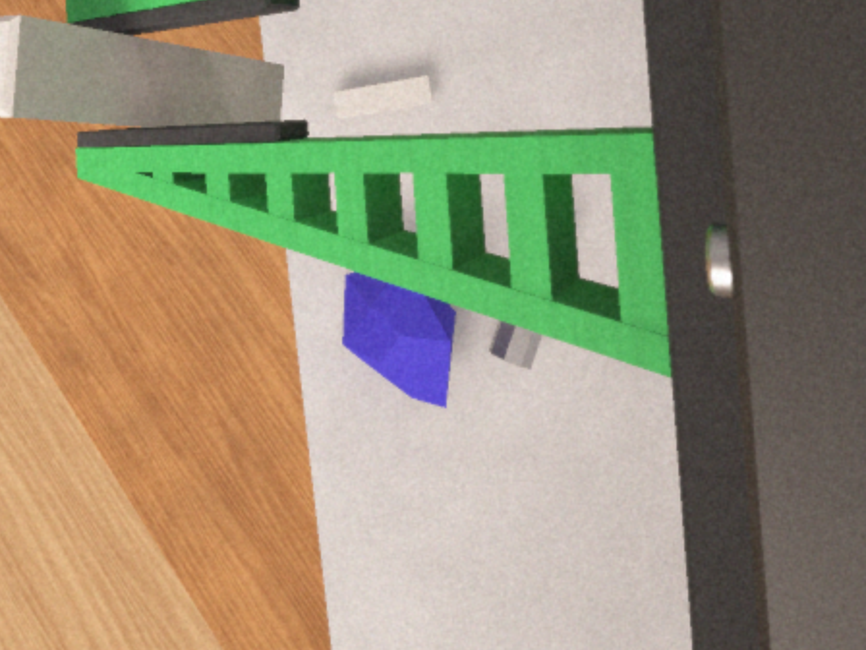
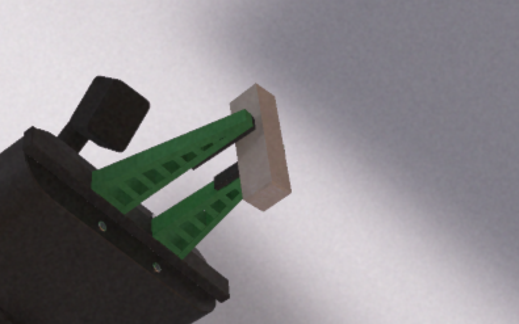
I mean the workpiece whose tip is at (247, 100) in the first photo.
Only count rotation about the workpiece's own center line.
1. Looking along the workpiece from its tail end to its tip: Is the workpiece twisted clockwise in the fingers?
yes

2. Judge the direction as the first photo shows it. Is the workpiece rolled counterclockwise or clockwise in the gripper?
clockwise
